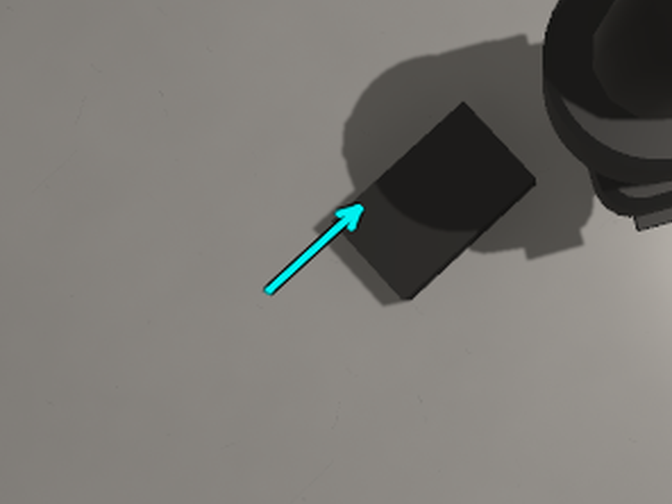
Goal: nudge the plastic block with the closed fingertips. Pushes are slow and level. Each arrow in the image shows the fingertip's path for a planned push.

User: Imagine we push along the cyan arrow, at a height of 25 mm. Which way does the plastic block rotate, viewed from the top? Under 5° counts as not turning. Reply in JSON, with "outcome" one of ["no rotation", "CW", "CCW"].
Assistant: {"outcome": "CW"}
